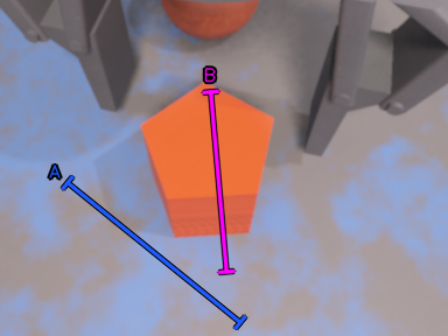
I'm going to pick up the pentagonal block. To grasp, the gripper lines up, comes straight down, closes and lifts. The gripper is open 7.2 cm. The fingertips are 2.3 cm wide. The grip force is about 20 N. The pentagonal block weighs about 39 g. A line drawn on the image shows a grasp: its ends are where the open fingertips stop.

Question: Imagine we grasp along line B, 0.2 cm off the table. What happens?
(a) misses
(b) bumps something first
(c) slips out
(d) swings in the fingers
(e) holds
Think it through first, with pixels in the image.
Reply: Open fingertips: (210, 91) and (226, 271)
Way in: clear.
The fingers overlap it by 3.4 cm from their tips.
Width at the pads: 4.0 cm
Once gripped, the pads press on it head-on.
Weight: about 39 g
Center of mass: (209, 166), 0.4 cm horizontally from the middle of where it's gripped
The pads can hold that.
Answer: e
